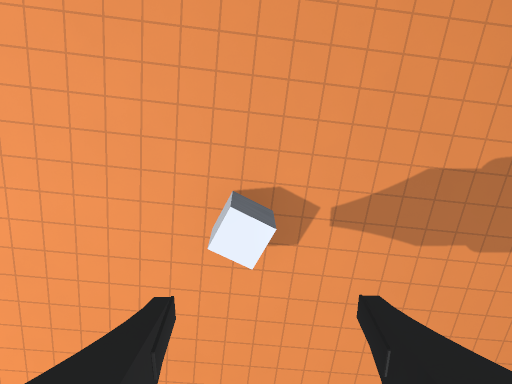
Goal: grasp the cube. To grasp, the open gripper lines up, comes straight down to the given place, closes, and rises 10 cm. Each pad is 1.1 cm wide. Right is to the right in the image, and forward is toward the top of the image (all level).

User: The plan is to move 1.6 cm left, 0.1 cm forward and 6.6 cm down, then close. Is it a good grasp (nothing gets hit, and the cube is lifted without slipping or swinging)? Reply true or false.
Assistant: true

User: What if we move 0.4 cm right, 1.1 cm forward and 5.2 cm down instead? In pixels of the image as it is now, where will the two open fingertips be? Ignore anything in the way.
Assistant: (201, 230) and (339, 229)

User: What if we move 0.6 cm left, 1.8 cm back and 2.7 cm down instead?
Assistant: (177, 303) and (327, 302)

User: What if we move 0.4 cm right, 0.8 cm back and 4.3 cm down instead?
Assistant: (199, 269) and (339, 269)

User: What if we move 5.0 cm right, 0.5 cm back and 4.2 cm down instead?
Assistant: (285, 264) and (425, 263)

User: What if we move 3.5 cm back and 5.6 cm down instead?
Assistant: (198, 298) and (323, 297)

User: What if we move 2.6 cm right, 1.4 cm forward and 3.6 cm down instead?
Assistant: (239, 237) and (389, 236)
